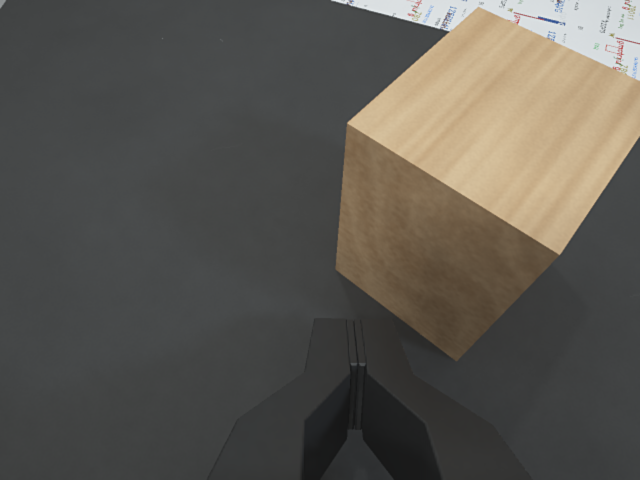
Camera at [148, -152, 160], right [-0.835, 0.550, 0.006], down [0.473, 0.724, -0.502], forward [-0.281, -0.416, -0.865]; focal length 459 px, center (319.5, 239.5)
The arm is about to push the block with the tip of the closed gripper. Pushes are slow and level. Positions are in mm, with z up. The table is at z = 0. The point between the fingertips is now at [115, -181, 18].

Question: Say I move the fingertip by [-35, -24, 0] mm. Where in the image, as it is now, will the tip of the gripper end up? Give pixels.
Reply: [393, 241]

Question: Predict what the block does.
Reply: It slides, and turns clockwise by about 20° (seen from above).
